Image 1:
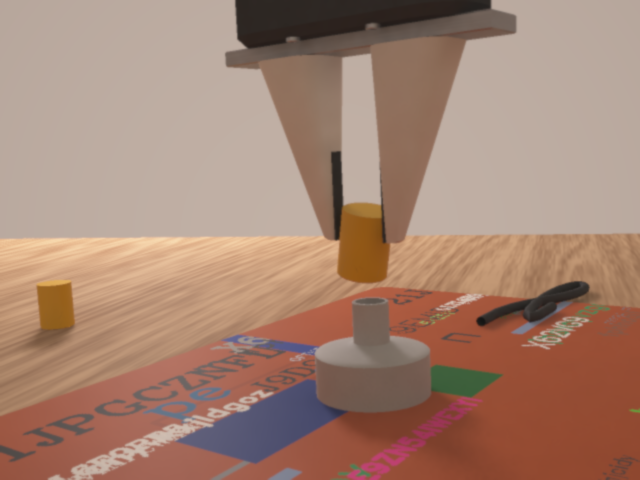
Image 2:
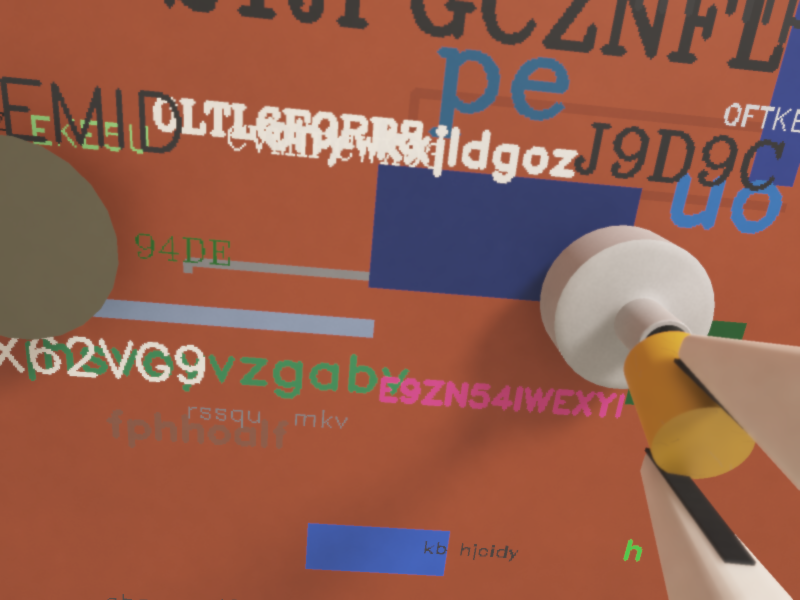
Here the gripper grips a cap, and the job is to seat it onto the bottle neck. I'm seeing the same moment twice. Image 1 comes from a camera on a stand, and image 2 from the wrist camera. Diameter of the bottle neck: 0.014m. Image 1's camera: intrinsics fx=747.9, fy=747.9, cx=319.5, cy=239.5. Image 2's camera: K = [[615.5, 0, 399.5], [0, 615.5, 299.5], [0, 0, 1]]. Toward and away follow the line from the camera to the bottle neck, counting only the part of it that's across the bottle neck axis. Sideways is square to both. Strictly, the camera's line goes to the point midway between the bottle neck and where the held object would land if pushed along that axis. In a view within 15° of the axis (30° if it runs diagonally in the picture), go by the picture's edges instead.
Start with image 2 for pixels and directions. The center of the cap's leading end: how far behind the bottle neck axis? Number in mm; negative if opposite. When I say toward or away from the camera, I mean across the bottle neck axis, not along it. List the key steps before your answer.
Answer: Image 2: leading end at [666, 364], bottle neck at [665, 346]
Image 1: leading end at [361, 274], bottle neck at [370, 301]
Let g be the gap along the axis, d the offset away from image 2's camera, and s the offset downward in image 2
s ≈ 2.8 mm
In image 2 it looks 3.0 mm out along the axis: 0.56 g + 0.83 d - 0.01 s = 3.0
In image 1 it looks 10.2 mm out along the axis: 0.98 g + 0.07 d - 0.2 s = 10.2
Solving: g = 11.3 mm, d = -4.0 mm
Answer: -4.0
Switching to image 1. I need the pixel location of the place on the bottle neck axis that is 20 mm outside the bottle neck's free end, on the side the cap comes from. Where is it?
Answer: [368, 249]
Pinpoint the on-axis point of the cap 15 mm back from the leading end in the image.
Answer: [365, 236]
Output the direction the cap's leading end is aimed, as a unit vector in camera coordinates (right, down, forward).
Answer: [-0.08, 0.94, 0.33]
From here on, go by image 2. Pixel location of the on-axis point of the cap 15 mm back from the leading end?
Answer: [686, 409]
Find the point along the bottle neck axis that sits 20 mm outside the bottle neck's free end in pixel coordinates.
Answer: [705, 384]
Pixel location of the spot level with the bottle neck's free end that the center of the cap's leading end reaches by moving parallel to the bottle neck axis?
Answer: [646, 344]
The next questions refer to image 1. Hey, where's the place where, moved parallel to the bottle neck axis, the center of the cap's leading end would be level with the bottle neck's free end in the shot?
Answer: [363, 303]
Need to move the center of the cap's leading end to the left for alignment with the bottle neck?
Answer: No
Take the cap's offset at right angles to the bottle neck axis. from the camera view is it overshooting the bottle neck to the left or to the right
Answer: to the left
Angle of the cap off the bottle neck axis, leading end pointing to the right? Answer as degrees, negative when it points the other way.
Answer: -8
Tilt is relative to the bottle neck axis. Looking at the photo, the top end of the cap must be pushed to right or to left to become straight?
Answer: left
